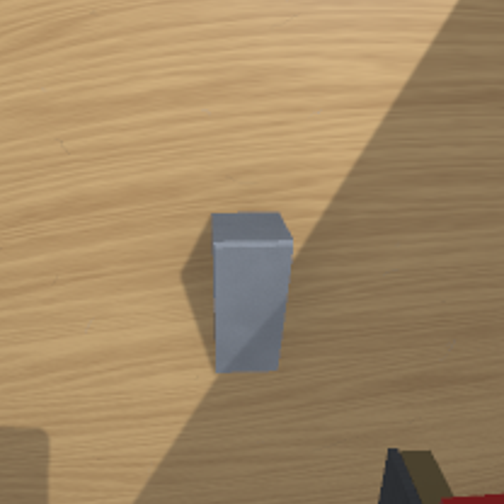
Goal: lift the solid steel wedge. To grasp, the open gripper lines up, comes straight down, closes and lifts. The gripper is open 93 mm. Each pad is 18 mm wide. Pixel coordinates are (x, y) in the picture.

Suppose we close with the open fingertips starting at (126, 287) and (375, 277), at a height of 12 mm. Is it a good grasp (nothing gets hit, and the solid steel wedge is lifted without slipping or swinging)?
Yes.
